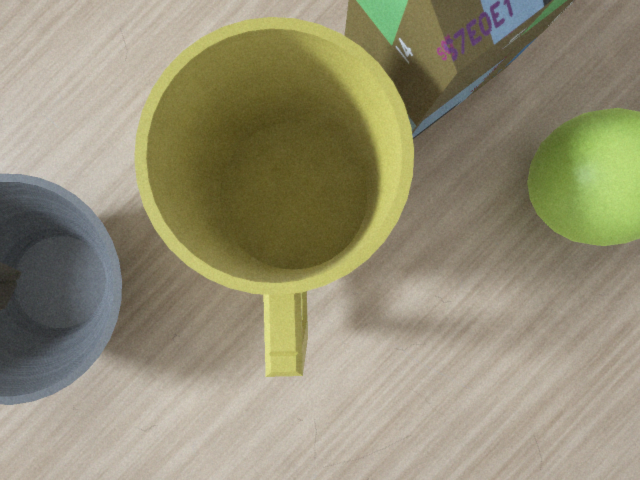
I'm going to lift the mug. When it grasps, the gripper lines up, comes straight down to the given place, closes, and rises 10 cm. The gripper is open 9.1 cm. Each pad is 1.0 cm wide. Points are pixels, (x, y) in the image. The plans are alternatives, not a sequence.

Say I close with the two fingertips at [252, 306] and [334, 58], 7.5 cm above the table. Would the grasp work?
Yes.

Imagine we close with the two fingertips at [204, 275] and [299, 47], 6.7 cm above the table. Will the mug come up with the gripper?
Yes.
